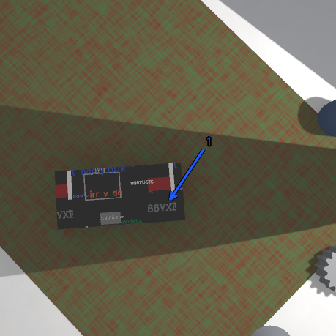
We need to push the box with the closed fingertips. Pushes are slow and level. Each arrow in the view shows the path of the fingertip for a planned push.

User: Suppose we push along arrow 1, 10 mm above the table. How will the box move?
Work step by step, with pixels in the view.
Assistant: The push goes from (203, 150) to (170, 198).
In the view, it goes mostly down.
The center of mass is at (121, 195).
The push's line passes right of the center of mass.
Pushing down, right of the center of mass, turns it clockwise.
Answer: It slides, and turns clockwise by about 20° (seen from above).
